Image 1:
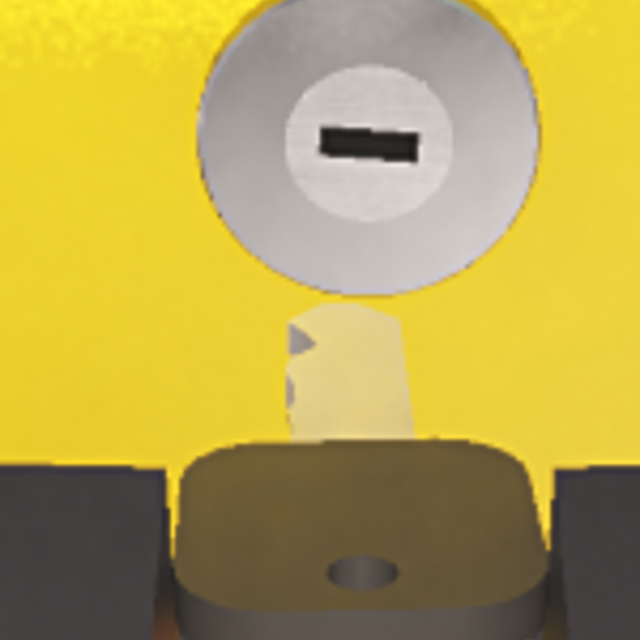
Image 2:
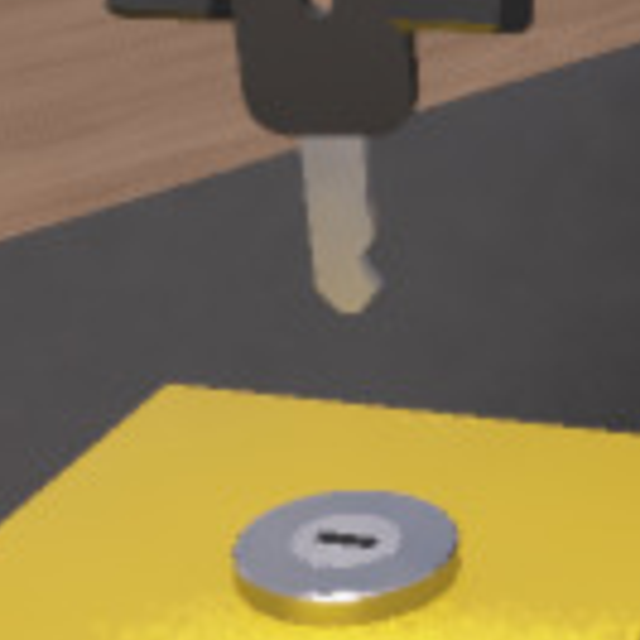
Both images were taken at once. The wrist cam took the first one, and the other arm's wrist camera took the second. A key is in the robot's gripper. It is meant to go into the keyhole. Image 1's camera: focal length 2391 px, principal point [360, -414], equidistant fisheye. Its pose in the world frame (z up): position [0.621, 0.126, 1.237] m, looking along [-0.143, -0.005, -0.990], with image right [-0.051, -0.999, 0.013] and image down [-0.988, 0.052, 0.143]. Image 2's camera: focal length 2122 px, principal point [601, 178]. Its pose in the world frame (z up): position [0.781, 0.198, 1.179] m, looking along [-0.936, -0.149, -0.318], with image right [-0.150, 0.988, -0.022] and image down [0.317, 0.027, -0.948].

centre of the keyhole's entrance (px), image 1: [369, 144]
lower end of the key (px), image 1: [340, 319]
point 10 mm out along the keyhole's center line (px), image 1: [371, 190]
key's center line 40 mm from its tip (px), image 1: [362, 602]
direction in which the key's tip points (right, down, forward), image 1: [-0.04, -0.11, 0.99]
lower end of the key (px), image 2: [353, 307]
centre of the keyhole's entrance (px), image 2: [346, 540]
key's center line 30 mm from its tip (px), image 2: [329, 74]
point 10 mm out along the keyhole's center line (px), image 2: [341, 469]
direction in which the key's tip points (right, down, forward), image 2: [0.05, 0.94, 0.34]
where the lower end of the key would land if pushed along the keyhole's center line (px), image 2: [367, 537]
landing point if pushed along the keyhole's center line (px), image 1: [338, 156]
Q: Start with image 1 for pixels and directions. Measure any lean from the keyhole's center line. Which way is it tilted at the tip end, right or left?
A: left
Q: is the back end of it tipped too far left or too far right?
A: right
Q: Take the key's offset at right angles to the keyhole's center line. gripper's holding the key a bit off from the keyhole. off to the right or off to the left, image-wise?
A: to the left
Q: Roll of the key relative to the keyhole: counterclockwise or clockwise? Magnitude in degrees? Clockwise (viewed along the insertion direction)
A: counterclockwise, 5.1°
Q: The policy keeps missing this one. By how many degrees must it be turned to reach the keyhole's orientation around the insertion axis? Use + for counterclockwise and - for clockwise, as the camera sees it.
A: -5.1°
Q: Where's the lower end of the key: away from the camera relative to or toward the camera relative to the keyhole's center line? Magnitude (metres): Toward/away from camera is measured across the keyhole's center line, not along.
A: away, 0.0010 m
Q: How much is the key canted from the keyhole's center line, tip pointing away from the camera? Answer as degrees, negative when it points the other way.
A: 1.9
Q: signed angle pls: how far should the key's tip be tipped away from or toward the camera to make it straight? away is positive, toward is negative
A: -1.9°
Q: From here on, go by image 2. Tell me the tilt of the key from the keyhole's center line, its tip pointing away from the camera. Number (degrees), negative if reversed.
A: 1.3
